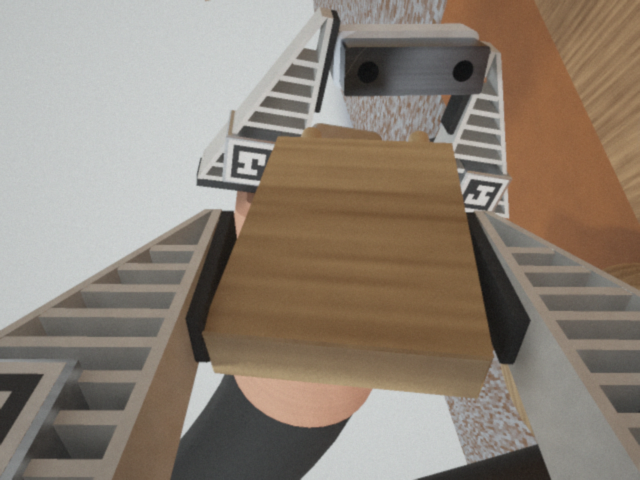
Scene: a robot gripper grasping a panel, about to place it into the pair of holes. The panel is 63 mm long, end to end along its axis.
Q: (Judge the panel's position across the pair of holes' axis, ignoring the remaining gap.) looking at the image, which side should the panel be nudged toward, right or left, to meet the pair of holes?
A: right

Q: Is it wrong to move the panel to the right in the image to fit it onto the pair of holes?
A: No

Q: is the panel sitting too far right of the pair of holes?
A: no

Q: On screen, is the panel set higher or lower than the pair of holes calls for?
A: lower

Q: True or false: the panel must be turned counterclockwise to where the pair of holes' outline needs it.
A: False

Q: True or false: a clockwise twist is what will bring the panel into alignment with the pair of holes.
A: True

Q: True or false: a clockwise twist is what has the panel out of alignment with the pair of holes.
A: False

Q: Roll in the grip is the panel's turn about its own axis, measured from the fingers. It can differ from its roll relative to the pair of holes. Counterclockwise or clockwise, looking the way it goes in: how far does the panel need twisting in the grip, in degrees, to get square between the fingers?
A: clockwise, 2 degrees

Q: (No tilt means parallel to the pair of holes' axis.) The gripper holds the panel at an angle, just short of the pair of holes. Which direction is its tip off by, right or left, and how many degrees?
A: Right, 11 degrees

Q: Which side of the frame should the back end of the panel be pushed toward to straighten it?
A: Right

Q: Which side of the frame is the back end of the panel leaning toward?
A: Left

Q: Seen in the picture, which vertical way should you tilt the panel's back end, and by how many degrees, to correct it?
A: Up, 6°

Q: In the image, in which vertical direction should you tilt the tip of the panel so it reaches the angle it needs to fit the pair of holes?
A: Down

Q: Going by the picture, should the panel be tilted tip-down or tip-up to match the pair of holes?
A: tip-down
